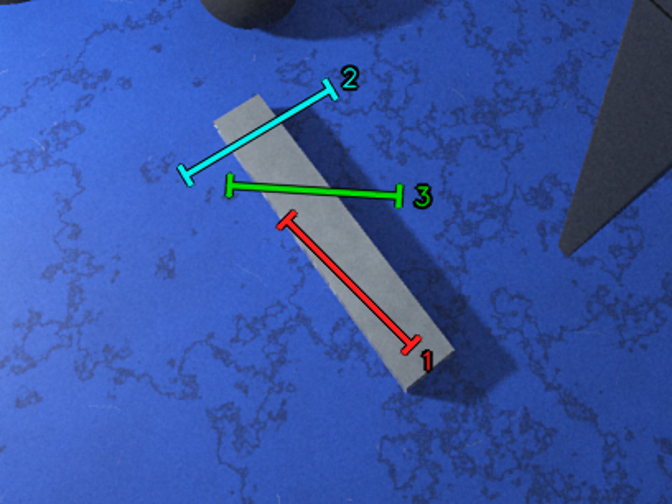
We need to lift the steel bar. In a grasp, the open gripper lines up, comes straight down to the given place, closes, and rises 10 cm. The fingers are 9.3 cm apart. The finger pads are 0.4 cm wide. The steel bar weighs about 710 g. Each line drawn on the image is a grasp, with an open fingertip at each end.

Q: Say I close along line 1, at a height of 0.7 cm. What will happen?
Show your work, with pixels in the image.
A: Open fingertips: [286, 220] and [411, 345]
Way in: a finger hits the steel bar at [285, 210].
Answer: A finger hits the steel bar on the way in.
